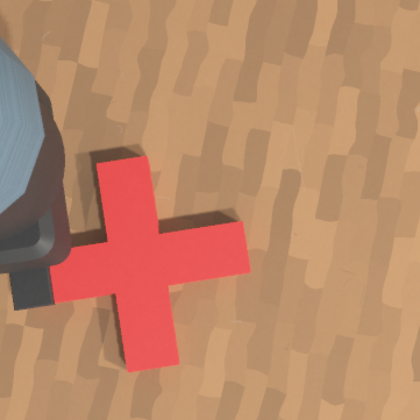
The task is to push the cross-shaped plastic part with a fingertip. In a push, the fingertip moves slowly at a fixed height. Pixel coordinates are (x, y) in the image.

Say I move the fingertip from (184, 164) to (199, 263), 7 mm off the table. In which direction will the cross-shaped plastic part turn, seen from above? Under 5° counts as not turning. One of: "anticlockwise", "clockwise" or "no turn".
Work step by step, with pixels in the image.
In the image, it goes mostly down.
The center of mass is at (138, 264).
The push's line passes right of the center of mass.
Pushing down, right of the center of mass, turns it clockwise.
Answer: clockwise
